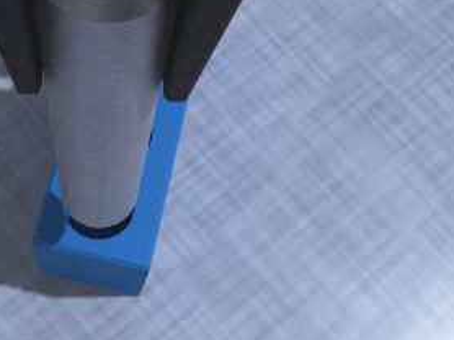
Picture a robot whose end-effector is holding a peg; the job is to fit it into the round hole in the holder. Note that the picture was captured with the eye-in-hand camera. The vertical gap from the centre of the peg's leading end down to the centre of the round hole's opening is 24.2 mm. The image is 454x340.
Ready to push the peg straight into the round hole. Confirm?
No. Move the peg 4.7 mm to the far side. Then push it straight in.
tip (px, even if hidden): (99, 193)
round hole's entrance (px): (98, 204)
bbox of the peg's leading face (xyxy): [68, 164, 129, 222]
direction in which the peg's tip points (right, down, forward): [-0.05, 0.25, 0.97]
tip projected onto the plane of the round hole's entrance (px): (97, 219)
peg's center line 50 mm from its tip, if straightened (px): (103, 110)
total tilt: 0°
